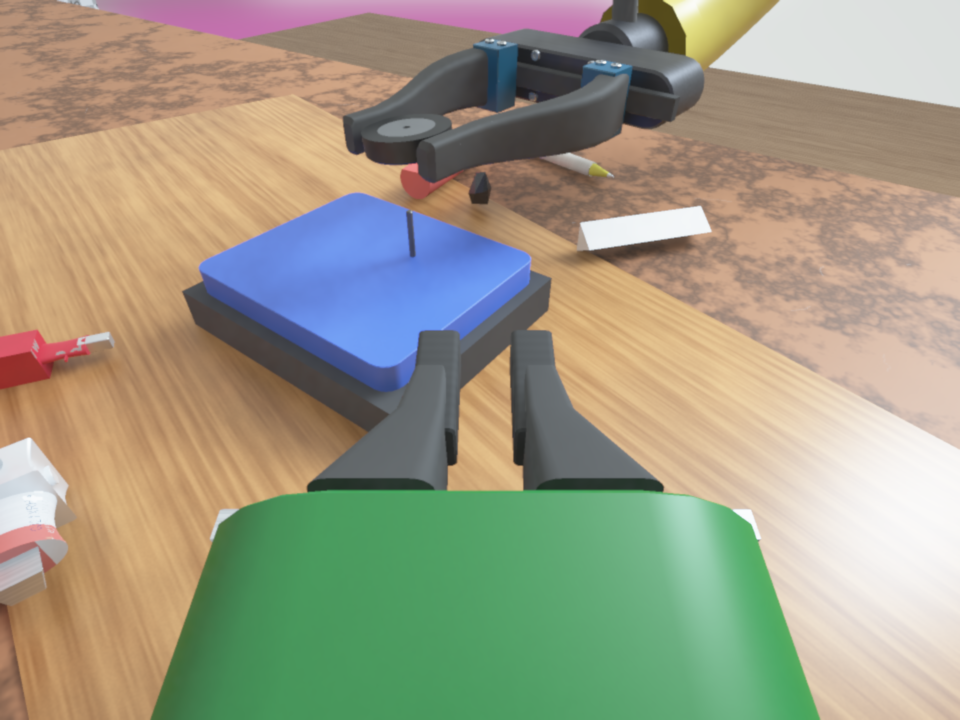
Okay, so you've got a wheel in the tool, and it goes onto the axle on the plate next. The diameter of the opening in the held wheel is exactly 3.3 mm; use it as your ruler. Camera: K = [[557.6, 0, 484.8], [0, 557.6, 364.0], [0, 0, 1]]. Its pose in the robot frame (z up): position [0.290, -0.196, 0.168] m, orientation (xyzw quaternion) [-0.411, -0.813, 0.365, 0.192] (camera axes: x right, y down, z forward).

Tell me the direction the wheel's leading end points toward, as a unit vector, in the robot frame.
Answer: [-0.03, 0.10, -0.99]

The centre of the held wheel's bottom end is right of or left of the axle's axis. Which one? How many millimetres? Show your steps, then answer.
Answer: Leading end at (410, 150), axle at (409, 210)
Gap along the axis ≈ 27.4 mm
Pushed straight on, it lands at (415, 212)
Its miss has a component of 5.8 px right
Scale that way ≈ 2.27 px/mm
Offset = 5.8 / 2.27 = 2.6 mm
Answer: Right, 2.6 mm

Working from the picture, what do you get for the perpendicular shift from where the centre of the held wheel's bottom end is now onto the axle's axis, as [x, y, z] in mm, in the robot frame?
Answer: [0.6, -3.0, 0.0]

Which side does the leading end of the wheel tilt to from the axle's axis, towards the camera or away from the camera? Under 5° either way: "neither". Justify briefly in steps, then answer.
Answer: Leading end at (410, 150)
10 mm back along its center line: (406, 124)
If it were straight, that would be at (408, 124)
The difference has a component of 0.4 px away from the camera
At about 0.84 px/mm, that's 0.4 / 0.84 = 0.5 mm
Its top leans asin(0.5 / 10) = 3° that way, so its leading end points towards the camera
Answer: neither

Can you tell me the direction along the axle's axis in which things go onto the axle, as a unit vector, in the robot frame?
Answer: [0.00, 0.00, -1.00]

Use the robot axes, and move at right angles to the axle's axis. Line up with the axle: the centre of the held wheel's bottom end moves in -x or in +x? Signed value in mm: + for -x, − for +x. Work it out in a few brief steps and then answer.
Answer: Move right ≈ -2.5 mm, along [-0.69, 0.72, 0.00]
Move away from the camera ≈ 1.6 mm, along [-0.72, -0.69, 0.00]
x: -2.5 × -0.69 + 1.6 × -0.72 = 0.6 mm
Answer: -0.6

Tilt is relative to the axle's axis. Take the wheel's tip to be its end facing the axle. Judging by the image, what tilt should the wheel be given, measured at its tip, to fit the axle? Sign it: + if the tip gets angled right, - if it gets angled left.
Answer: -5°

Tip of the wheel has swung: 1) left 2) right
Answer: 2
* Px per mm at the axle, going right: 2.3
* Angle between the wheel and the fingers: 92°
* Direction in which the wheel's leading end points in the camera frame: [0.08, 0.77, 0.63]
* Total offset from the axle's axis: 3.0 mm
